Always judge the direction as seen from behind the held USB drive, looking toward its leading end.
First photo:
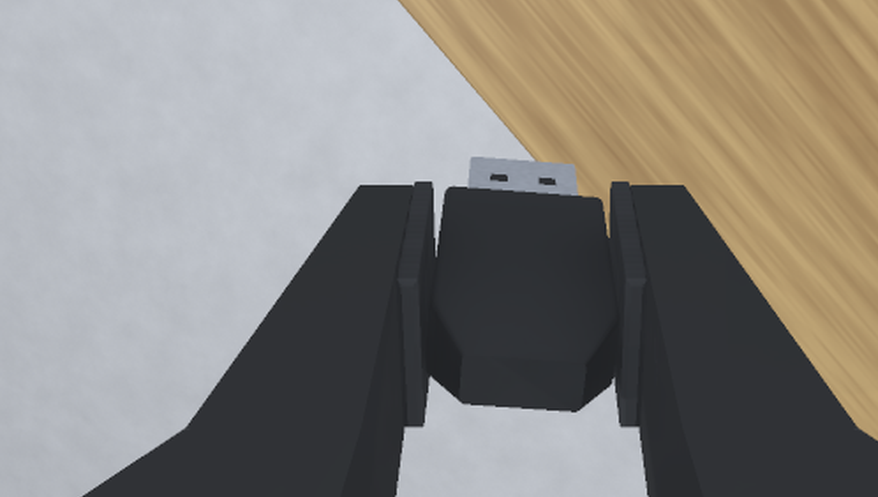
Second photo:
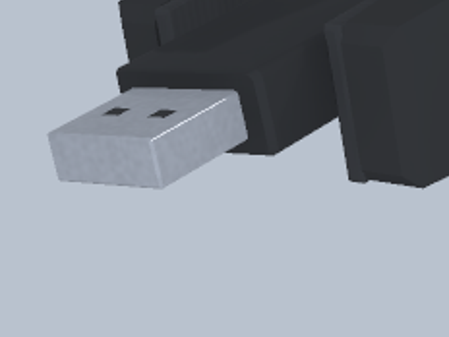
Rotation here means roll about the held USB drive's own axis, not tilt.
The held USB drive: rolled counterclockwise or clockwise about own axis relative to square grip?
clockwise

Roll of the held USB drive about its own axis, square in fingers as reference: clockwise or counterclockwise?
clockwise
